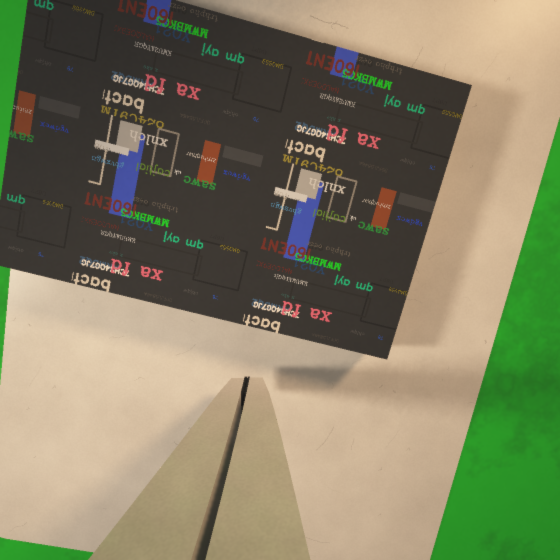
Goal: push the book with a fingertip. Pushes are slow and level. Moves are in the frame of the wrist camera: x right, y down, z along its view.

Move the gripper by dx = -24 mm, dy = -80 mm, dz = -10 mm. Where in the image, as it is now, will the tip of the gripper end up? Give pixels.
(191, 220)

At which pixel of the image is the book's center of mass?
(229, 181)

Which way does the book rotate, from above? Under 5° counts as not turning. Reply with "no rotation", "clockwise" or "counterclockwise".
clockwise
